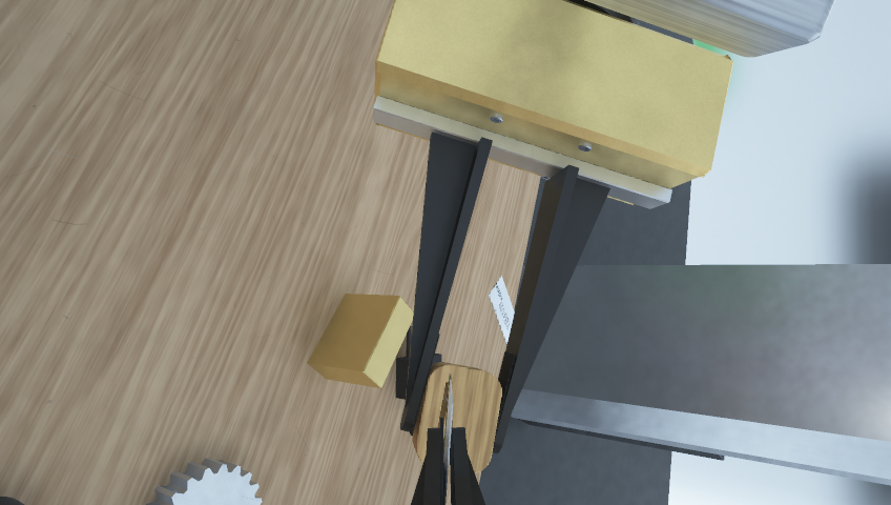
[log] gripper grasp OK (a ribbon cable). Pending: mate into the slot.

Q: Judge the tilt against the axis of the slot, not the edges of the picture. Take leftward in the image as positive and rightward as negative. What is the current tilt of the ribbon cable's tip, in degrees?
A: -8.2°
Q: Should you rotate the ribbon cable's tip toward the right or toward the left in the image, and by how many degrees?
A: Toward the left, 8.2°
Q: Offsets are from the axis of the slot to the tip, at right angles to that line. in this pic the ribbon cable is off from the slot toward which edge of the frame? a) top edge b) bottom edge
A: a
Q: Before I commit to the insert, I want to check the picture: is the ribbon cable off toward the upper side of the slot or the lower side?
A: It's off toward the upper side in the picture.
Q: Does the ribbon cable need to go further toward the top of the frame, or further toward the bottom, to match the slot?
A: Further toward the bottom
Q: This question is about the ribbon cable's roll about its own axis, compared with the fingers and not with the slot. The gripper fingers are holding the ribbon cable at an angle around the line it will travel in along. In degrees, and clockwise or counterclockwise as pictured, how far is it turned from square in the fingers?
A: 5.6 degrees, clockwise
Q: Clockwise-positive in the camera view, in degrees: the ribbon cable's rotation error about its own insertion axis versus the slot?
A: -6.7°
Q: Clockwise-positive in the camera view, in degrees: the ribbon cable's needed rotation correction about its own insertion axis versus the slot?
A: 6.7°
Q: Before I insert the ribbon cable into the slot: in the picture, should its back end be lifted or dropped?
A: Lifted
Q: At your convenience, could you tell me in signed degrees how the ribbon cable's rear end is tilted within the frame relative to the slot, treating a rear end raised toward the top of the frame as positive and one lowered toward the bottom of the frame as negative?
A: -4.1°
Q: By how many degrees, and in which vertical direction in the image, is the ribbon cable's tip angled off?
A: 4.1° up
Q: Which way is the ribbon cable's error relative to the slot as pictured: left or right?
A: Left
